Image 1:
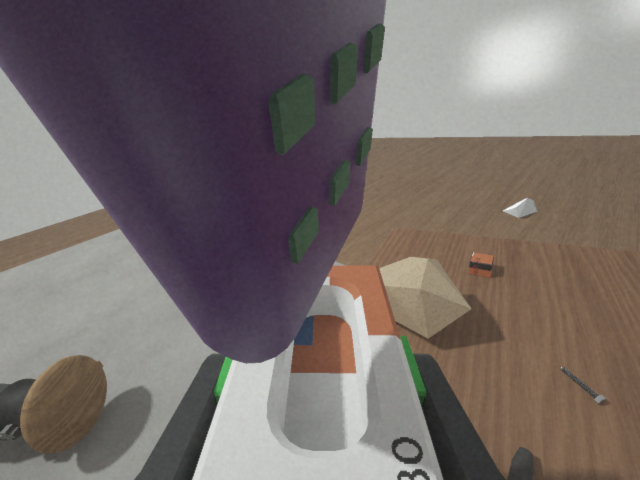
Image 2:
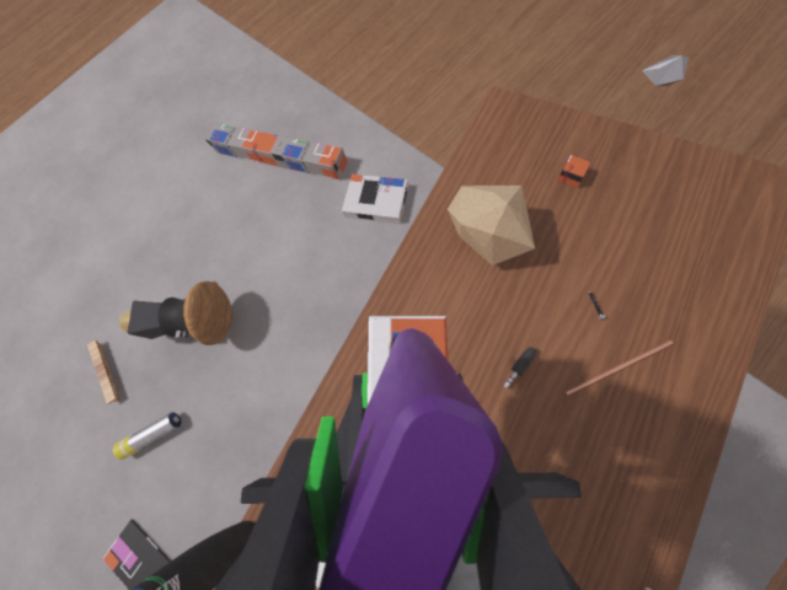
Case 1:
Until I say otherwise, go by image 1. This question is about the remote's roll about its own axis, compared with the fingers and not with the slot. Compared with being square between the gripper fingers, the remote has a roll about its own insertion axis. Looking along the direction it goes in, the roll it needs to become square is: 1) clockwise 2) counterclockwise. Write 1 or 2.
2
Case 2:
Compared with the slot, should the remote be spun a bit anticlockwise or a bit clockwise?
anticlockwise
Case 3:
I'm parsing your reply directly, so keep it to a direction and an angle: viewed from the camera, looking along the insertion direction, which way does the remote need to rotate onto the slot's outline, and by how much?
counterclockwise 23°
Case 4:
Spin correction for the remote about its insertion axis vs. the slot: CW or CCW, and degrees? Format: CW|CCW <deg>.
CCW 23
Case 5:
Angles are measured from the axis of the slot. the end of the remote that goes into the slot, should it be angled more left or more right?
left
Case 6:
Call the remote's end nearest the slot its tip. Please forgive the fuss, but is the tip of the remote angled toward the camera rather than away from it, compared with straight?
No
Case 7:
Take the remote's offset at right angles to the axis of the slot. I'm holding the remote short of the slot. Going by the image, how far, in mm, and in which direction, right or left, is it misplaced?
5.1 mm, left
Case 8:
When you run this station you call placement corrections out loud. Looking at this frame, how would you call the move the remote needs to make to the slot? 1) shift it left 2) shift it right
2
